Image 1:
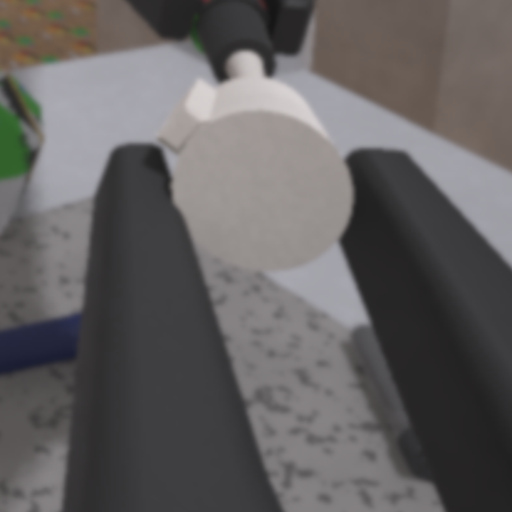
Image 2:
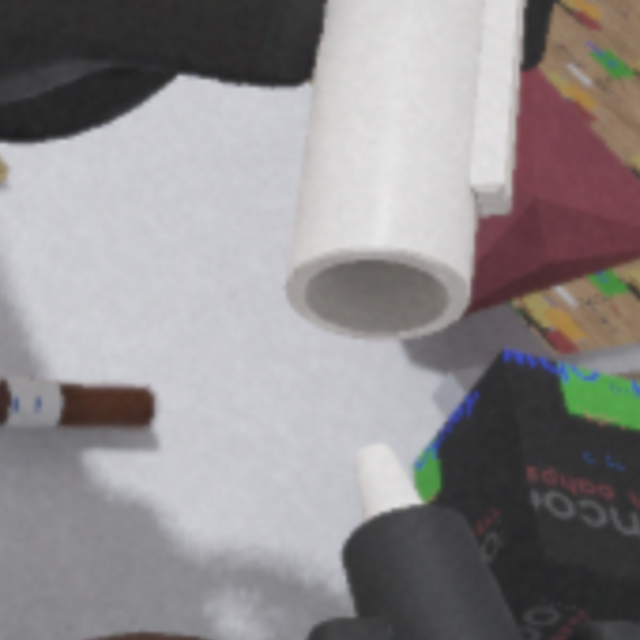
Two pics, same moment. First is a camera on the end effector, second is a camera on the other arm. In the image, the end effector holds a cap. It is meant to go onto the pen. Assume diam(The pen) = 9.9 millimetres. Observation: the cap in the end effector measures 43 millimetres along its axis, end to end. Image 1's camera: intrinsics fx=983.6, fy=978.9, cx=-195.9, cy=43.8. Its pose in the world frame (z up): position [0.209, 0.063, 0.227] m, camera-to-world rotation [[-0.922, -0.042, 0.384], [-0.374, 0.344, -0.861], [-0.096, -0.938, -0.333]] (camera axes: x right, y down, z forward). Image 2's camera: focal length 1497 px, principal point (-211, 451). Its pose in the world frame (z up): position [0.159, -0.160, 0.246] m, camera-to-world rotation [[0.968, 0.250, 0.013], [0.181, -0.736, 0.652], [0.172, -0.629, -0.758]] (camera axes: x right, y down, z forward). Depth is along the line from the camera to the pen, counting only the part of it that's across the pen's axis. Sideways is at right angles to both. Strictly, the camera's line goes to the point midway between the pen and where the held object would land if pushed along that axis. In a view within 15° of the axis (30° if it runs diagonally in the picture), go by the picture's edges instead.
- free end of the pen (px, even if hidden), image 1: (254, 94)
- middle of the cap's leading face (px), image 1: (253, 132)
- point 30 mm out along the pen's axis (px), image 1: (301, 218)
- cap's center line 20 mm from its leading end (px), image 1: (255, 154)
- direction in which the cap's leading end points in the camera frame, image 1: [0.40, -0.04, 0.91]
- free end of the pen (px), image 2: (373, 458)
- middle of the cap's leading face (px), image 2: (374, 298)
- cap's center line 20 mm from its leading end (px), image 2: (396, 103)
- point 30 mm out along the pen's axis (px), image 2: (286, 222)
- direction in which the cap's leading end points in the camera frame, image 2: [-0.24, 0.89, -0.39]
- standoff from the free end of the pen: 16.1 mm
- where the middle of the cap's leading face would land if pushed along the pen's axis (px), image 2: (431, 434)
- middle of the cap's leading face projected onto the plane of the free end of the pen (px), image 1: (232, 74)
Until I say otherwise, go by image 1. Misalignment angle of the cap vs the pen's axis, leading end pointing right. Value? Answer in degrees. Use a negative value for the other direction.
+1
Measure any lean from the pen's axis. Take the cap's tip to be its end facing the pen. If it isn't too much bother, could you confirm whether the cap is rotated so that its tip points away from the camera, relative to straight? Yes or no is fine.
Yes
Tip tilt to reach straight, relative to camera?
25° toward the camera.
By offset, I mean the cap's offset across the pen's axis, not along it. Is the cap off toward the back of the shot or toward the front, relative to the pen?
Toward the front
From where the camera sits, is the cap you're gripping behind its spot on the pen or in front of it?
In front
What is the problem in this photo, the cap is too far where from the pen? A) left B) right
A
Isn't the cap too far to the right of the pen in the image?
No
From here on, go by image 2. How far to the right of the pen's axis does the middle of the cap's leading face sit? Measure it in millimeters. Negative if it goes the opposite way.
+4.4
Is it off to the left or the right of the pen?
right
